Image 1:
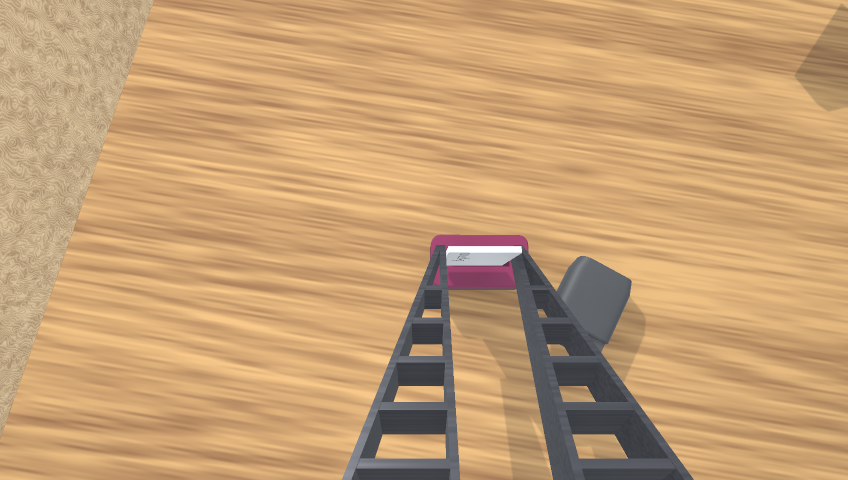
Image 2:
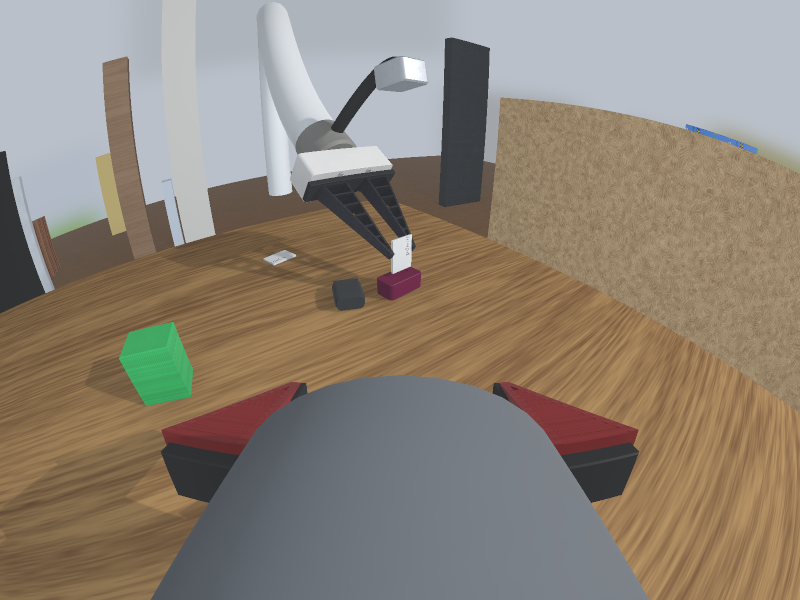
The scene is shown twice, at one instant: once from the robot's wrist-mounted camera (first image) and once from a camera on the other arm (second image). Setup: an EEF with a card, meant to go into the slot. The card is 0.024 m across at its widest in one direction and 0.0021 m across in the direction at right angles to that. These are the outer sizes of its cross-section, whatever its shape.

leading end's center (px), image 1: (471, 263)
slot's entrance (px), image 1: (480, 263)
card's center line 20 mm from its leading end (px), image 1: (479, 255)
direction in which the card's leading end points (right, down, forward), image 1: [-0.02, 0.19, 0.98]
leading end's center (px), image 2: (401, 269)
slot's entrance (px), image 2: (398, 274)
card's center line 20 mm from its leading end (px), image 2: (401, 249)
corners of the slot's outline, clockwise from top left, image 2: (388, 277), (406, 269), (408, 270), (389, 278)
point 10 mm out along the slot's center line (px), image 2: (398, 264)
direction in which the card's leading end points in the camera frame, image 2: [-0.01, 0.86, 0.51]
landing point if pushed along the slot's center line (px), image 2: (401, 272)
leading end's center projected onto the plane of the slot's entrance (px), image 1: (470, 264)

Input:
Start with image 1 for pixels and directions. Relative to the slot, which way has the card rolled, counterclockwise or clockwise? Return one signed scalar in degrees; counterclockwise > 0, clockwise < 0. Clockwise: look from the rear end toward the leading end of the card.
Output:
0

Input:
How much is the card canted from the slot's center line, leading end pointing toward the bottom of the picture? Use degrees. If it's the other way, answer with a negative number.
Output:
-1

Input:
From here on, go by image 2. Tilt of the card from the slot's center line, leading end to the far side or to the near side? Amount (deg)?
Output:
1° to the near side
